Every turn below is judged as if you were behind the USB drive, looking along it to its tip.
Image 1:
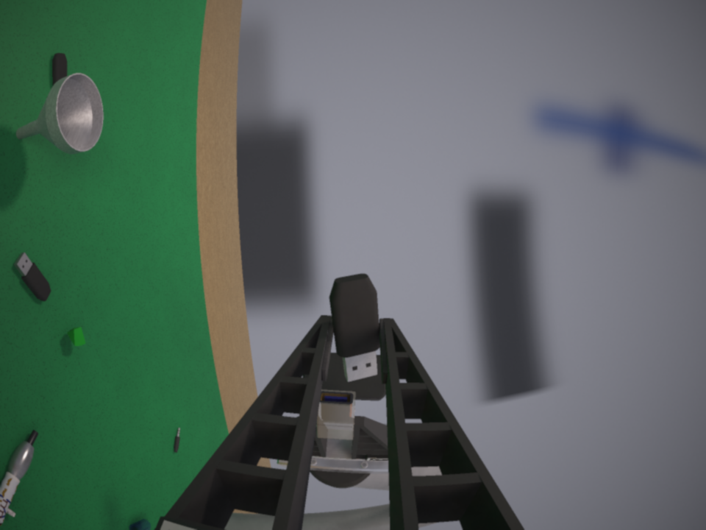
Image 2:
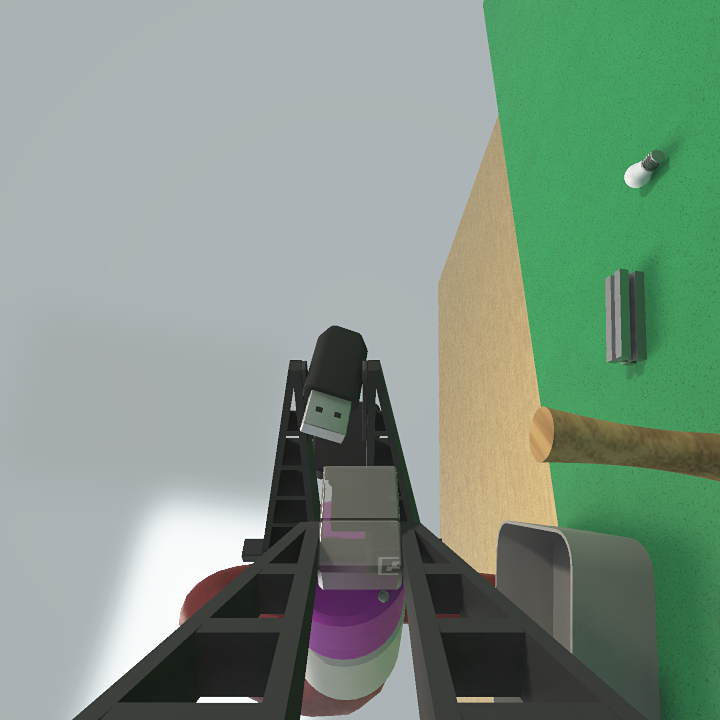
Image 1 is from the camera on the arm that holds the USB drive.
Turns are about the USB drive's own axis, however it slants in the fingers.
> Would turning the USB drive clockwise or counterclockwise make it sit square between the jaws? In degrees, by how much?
18° clockwise

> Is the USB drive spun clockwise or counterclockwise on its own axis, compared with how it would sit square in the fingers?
counterclockwise
